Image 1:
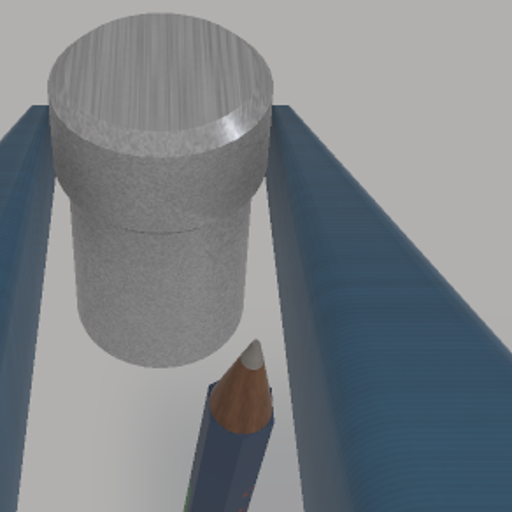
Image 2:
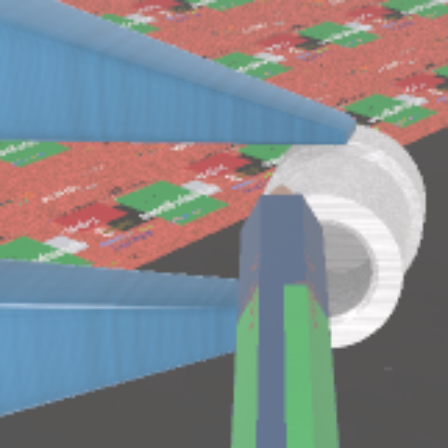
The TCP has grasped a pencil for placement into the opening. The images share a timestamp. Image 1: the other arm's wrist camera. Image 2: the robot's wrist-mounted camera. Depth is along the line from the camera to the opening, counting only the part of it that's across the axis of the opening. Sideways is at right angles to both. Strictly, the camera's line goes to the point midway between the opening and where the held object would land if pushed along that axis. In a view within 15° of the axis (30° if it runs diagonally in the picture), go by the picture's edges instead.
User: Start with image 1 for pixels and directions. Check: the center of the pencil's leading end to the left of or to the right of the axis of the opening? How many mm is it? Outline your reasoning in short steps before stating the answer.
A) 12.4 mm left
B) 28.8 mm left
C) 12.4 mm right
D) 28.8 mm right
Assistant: Leading end at [256, 343], opening at [160, 298]
Gap along the axis ≈ 2.1 mm
Pushed straight in, it lands at [257, 332]
Its miss has a component of 98.2 px to the right
Scale that way ≈ 7.9 px/mm
Offset = 98.2 / 7.9 = 12.4 mm
Answer: C
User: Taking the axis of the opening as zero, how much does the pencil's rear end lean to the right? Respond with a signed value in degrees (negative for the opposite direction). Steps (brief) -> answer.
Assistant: Leading end at [256, 343]
30 mm back along its center line: [229, 451]
If it were straight, that would be at [244, 476]
The difference has a component of 16.1 px to the left
At about 6.95 px/mm, that's 16.1 / 6.95 = 2.3 mm
Its rear end leans asin(2.3 / 30) = 4° that way, so its leading end points to the right
Answer: -4
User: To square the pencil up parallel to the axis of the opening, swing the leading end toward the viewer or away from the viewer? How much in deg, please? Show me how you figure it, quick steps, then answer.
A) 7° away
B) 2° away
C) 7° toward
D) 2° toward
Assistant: Leading end at [256, 343]
30 mm back along its center line: [229, 451]
If it were straight, that would be at [244, 476]
The difference has a component of 22.8 px away from the viewer
At about 6.36 px/mm, that's 22.8 / 6.36 = 3.6 mm
Its rear end leans asin(3.6 / 30) = 7° that way, so its leading end points toward the viewer
Answer: A
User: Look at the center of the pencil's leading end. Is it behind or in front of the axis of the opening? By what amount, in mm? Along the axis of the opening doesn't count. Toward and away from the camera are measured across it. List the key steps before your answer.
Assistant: Image 1: leading end at [256, 343], opening at [160, 298]
Image 2: leading end at [281, 187], opening at [323, 273]
Let g be the gap along the axis, d the offset away from image 1's camera, and s the offset to the right in image 1
s ≈ 12.4 mm
In image 1 it looks 5.5 mm out along the axis: 0.64 g - 0.77 d + 0.05 s = 5.5
In image 2 it looks -8.8 mm across the axis (right is positive): 0.93 d - 0.37 s = -8.8
Solving: g = 2.2 mm, d = -4.5 mm
Answer: in front, 4.5 mm
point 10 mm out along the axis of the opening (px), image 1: [160, 347]
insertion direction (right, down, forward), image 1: [0.00, -0.81, -0.59]
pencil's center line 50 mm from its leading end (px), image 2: [283, 340]
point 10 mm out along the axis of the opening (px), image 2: [316, 296]
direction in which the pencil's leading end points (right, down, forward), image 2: [0.00, -0.54, 0.84]
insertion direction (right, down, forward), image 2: [0.13, -0.48, 0.87]
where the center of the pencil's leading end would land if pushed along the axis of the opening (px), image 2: [283, 183]
